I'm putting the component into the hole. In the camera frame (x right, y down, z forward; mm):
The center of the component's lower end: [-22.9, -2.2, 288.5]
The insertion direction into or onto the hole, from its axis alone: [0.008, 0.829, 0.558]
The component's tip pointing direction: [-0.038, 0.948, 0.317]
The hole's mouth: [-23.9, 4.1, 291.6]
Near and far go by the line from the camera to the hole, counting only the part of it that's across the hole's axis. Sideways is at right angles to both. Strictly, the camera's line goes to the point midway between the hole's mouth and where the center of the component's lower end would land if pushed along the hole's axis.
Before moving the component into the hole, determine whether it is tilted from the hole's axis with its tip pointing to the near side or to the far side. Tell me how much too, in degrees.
15° to the near side
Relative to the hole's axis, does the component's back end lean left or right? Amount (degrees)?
4° right
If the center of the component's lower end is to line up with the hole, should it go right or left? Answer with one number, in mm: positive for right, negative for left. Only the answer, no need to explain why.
-1.1
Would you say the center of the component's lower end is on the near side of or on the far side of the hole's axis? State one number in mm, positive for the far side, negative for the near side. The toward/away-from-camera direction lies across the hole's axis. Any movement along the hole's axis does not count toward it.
+0.8
